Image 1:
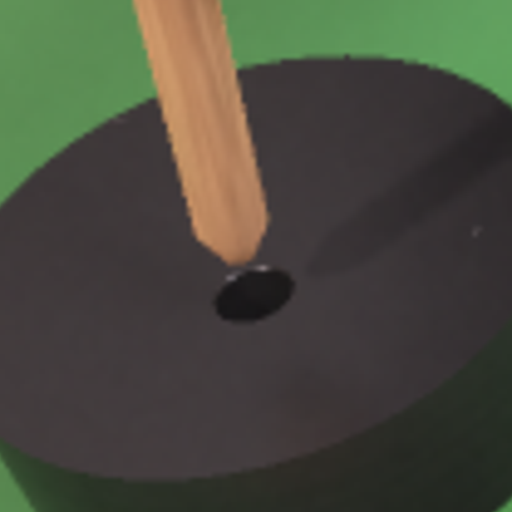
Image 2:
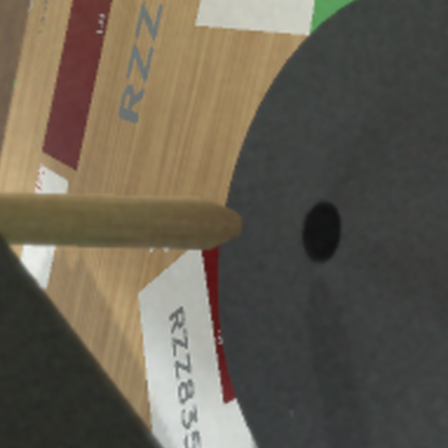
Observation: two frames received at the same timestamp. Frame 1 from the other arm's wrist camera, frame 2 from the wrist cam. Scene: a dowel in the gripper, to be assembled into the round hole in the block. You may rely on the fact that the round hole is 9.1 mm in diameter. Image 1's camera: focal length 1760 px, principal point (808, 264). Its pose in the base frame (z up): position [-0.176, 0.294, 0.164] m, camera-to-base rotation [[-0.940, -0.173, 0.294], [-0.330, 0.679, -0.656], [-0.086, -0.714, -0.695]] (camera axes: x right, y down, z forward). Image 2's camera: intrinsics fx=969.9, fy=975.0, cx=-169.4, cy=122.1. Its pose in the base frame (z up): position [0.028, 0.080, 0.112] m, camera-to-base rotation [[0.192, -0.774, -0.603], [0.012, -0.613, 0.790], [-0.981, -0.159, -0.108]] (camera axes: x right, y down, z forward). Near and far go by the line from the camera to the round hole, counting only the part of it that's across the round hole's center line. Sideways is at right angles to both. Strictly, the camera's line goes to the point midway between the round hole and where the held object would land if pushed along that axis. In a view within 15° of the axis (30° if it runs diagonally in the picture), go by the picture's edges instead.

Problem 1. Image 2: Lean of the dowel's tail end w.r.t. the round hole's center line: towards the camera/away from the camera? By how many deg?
4.4° away

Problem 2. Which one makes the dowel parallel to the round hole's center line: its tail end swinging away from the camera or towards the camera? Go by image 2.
towards

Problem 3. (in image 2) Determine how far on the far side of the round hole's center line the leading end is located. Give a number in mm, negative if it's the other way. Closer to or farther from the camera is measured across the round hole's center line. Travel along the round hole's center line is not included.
5

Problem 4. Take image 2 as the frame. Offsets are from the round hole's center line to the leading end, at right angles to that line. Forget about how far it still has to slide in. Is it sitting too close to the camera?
No
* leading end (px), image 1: (238, 252)
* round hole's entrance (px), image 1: (253, 293)
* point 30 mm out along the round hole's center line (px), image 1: (166, 92)
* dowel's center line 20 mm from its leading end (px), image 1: (205, 116)
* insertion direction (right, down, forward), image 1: [0.09, 0.71, 0.70]
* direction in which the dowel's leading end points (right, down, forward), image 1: [-0.06, 0.70, 0.72]
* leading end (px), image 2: (236, 224)
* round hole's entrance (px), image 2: (320, 231)
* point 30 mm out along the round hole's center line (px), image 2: (124, 200)
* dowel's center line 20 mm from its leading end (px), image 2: (103, 221)
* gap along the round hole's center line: 10 mm
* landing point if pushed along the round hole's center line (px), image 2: (300, 234)
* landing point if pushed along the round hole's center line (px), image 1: (266, 317)

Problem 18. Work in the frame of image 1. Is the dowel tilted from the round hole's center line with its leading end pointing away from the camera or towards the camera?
away
